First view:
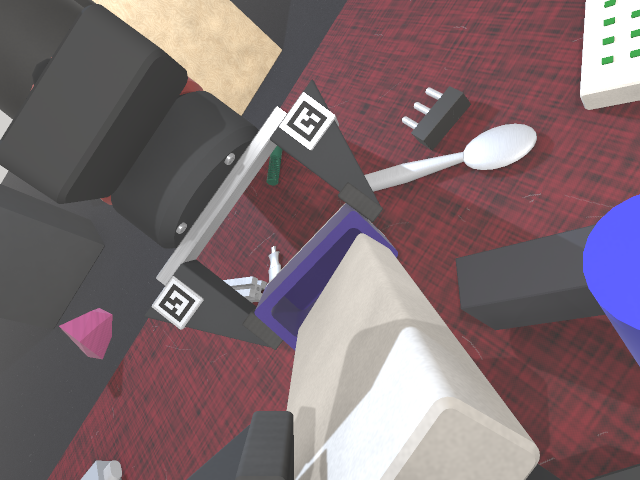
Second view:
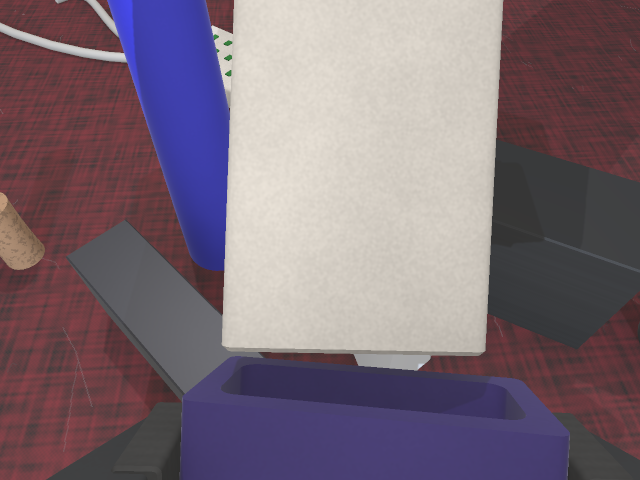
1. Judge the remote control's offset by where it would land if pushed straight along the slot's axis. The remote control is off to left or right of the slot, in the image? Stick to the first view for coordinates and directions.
Right
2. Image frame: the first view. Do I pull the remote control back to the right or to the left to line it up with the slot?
left
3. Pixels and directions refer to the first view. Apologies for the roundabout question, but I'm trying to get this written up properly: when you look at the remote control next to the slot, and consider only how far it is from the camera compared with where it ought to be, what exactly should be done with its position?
Move it closer to the camera
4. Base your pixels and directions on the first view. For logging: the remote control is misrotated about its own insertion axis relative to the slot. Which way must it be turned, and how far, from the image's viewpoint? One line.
clockwise 12 degrees
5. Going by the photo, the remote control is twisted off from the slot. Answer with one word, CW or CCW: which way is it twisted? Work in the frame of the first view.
CCW
